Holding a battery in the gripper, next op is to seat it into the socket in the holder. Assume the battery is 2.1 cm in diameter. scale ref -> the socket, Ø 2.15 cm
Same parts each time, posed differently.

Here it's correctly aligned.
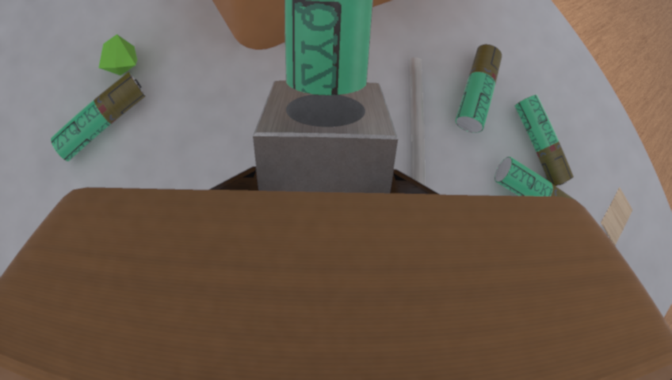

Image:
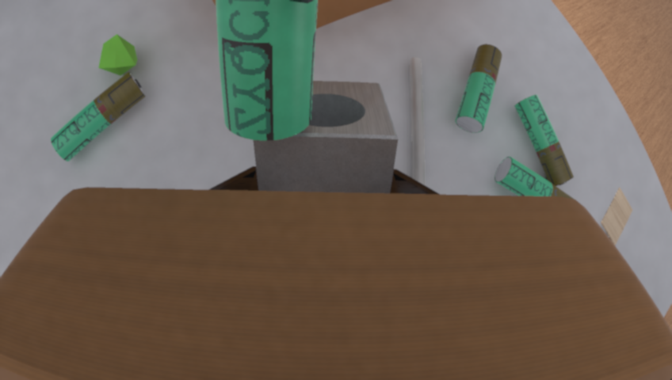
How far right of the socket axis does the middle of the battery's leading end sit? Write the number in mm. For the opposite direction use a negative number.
-15

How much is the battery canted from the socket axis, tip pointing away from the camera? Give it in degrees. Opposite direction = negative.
3.2

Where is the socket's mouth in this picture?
(325, 108)

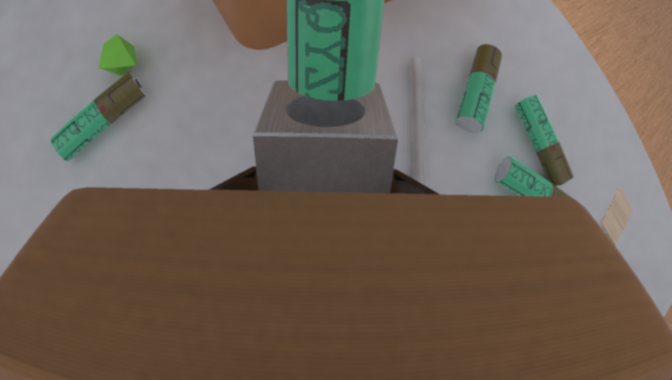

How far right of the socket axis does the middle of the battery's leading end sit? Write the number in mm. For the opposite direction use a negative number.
1

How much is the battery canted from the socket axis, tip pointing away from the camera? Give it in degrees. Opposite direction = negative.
5.0

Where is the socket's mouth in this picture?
(325, 108)
